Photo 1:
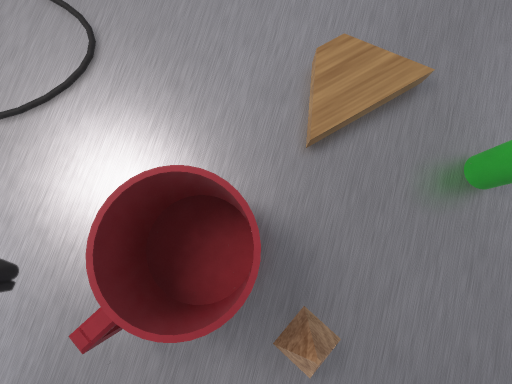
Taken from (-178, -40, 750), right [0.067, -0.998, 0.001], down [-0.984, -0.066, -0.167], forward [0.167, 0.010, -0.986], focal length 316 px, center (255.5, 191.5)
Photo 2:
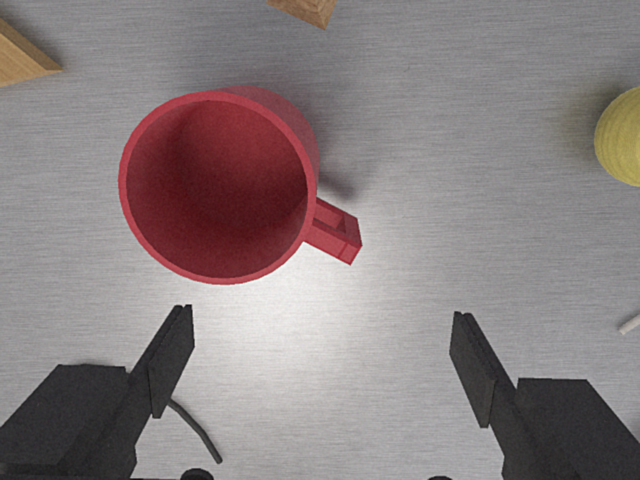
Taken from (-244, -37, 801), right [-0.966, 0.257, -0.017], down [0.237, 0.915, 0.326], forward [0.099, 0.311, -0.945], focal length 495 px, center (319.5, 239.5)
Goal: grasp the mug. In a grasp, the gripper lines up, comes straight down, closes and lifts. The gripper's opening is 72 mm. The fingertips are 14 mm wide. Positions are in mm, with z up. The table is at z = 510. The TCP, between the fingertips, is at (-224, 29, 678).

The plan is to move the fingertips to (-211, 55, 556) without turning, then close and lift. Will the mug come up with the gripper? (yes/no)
no

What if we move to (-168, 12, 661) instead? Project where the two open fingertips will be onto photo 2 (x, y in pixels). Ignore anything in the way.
(20, 290) and (248, 297)

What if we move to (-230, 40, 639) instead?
(247, 295) and (447, 301)

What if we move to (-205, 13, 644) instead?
(149, 248) and (361, 254)

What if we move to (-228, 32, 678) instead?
(209, 331) and (464, 338)

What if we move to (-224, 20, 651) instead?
(206, 262) and (427, 268)

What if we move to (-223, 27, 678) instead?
(188, 321) and (445, 328)
